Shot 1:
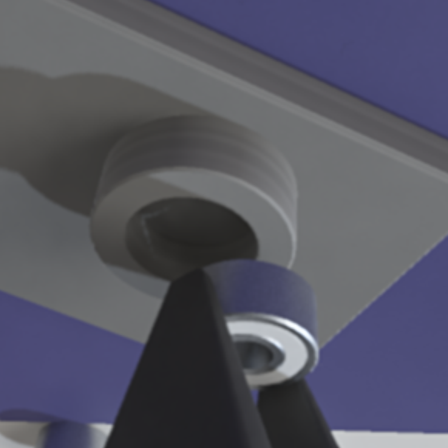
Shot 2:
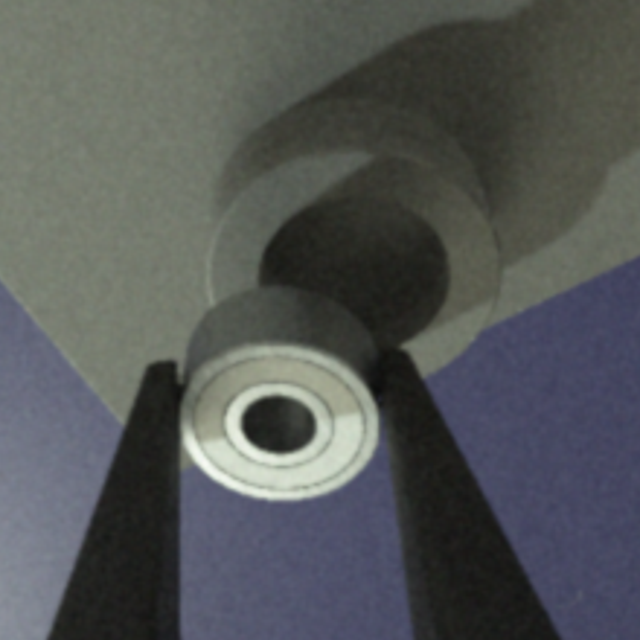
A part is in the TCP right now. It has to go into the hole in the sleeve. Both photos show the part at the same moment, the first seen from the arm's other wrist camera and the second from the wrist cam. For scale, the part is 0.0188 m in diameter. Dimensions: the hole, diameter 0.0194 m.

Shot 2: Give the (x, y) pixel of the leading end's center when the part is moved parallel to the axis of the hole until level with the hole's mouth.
(279, 323)
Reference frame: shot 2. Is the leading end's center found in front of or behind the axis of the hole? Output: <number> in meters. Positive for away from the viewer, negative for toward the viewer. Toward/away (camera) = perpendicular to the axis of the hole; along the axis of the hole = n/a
0.0048
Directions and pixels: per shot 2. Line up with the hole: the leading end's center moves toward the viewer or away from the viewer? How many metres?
Toward, 0.0048 m
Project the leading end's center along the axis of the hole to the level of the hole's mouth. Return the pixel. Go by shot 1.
(250, 264)
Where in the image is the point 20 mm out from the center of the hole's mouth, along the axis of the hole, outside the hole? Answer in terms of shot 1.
(173, 366)
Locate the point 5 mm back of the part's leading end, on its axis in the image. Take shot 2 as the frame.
(279, 399)
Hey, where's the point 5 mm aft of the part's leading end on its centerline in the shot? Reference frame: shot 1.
(247, 332)
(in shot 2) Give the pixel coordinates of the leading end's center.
(281, 365)
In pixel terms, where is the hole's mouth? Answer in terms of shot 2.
(353, 279)
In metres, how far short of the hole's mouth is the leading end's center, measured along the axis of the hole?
0.0066 m
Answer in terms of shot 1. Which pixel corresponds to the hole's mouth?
(190, 243)
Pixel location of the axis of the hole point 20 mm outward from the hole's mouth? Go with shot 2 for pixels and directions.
(373, 415)
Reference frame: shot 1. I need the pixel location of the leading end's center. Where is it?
(247, 301)
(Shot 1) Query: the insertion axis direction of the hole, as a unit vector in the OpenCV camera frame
[0.12, -0.64, 0.76]
